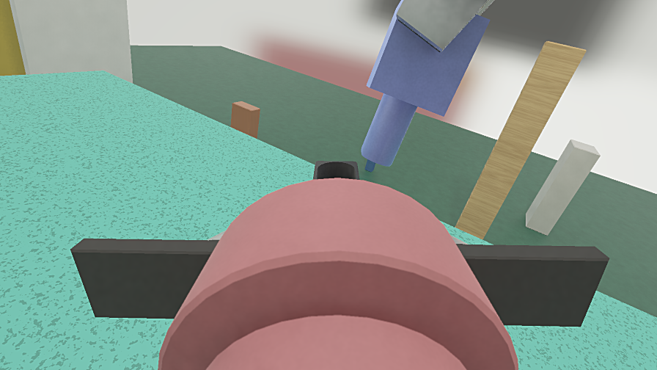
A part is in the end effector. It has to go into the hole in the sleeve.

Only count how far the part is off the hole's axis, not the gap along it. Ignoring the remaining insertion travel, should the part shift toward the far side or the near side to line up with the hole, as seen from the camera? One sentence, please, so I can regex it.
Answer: It should shift toward the near side.

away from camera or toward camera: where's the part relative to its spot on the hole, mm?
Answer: away from camera, 4.3 mm

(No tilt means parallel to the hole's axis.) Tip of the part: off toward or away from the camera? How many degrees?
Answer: Toward, 9.3°

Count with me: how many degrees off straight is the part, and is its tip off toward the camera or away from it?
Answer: 9.3 degrees, toward the camera.

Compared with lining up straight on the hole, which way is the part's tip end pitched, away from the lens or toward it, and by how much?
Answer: Toward the lens, 9.3°

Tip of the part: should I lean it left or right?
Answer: Right.

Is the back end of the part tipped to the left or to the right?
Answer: right

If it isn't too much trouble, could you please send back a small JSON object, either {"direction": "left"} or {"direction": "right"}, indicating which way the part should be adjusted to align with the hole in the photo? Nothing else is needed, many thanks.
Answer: {"direction": "left"}

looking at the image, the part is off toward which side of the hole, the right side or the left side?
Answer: the right side

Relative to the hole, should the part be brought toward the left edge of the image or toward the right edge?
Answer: It should be brought toward the left edge.
